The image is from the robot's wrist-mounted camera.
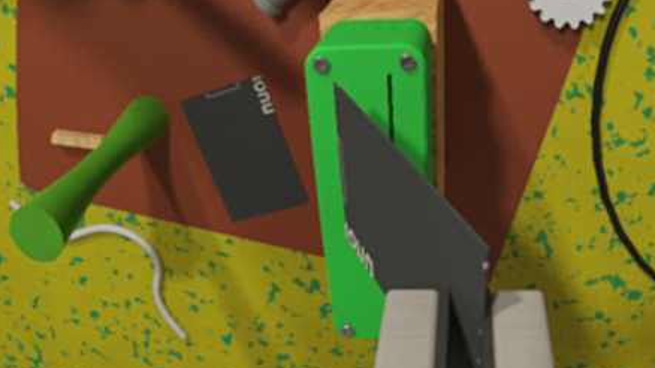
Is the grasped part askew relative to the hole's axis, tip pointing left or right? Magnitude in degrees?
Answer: 28° left
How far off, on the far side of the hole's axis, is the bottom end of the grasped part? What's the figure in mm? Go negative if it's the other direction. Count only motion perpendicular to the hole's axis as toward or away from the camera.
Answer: -2.8
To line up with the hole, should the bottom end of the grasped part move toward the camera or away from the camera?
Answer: away
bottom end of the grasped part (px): (340, 163)
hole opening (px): (392, 152)
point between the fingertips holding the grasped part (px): (465, 313)
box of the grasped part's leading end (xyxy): [332, 85, 348, 232]
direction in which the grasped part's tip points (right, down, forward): [-0.46, -0.60, 0.66]
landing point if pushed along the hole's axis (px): (352, 132)
